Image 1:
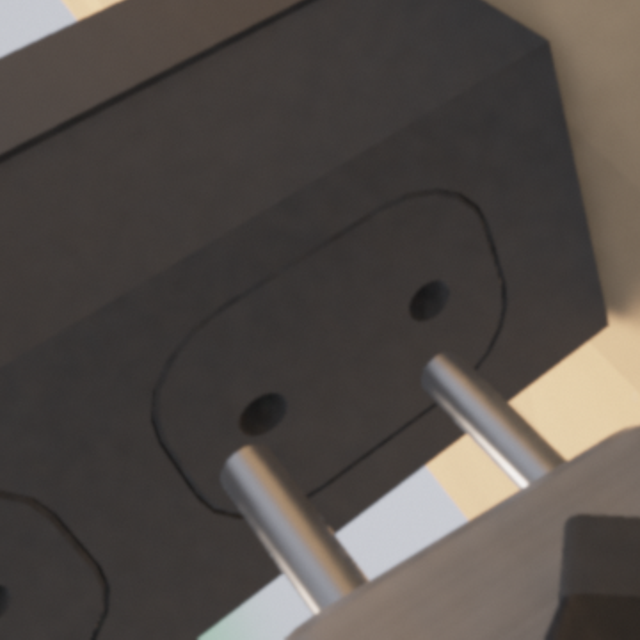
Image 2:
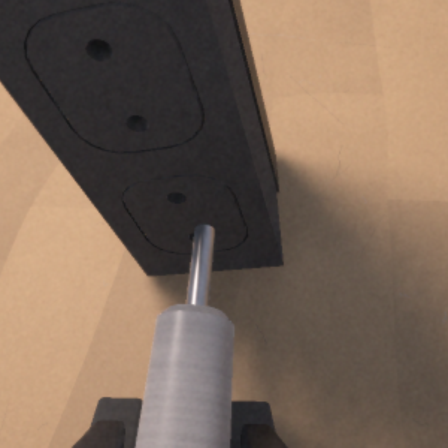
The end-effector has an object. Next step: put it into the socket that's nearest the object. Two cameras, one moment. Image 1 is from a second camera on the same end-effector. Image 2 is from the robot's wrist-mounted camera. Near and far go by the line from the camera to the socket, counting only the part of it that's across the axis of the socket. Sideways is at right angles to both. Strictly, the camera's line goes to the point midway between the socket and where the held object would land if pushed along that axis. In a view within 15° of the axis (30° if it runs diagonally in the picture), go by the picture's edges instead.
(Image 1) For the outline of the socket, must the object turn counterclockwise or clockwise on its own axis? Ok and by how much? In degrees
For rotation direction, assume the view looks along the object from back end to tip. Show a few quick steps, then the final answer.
Across its tip, its midline runs from (218, 474) to (456, 358)
Matched to the socket, that would run from (227, 501) to (453, 332)
So it's rolled about 17° clockwise
Answer: counterclockwise, 17 degrees
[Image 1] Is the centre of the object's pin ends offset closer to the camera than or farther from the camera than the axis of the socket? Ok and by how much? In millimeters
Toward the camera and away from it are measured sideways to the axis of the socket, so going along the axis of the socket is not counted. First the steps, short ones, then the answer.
Image 1: tip at (346, 412), socket at (349, 355)
Image 2: tip at (203, 247), socket at (187, 218)
Let g be the gap along the axis, d the offset away from image 1's camera, and s the offset to the right in image 1
s ≈ -3.3 mm
In image 1 it looks 3.5 mm out along the axis: 0.74 g + 0.67 d + 0.01 s = 3.5
In image 2 it looks 4.4 mm across the axis (right is positive): -0.88 d + 0.48 s = 4.4
Solving: g = 10.9 mm, d = -6.8 mm
Answer: closer, 6.8 mm
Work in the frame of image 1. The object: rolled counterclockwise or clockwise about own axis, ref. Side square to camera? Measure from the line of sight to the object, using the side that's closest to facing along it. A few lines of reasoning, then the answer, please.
Across its tip, its midline runs from (218, 474) to (456, 358)
Square to the camera, that would run from (236, 511) to (448, 320)
So it's rolled about 27° clockwise
Answer: clockwise
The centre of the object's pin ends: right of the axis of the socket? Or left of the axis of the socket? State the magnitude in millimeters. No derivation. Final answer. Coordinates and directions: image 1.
left, 3.3 mm
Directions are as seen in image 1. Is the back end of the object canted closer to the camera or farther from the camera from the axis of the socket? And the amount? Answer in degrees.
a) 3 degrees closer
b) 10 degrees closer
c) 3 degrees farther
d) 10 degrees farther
c
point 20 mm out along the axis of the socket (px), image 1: (462, 487)
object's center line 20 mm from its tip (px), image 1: (486, 574)
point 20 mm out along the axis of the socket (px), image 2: (179, 298)
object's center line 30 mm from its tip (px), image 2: (187, 409)
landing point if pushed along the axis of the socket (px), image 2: (205, 206)
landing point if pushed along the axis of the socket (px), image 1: (290, 341)
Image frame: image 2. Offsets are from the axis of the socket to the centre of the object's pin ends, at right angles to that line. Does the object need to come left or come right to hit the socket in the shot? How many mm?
Left, 4.5 mm
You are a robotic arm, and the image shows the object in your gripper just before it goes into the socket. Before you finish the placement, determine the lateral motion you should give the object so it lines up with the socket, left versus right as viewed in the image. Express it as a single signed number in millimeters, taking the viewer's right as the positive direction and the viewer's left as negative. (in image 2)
-4.5 mm
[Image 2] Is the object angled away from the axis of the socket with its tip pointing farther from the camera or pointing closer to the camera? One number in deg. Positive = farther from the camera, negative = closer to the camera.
-3
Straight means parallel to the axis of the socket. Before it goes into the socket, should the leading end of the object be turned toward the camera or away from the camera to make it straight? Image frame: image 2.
away
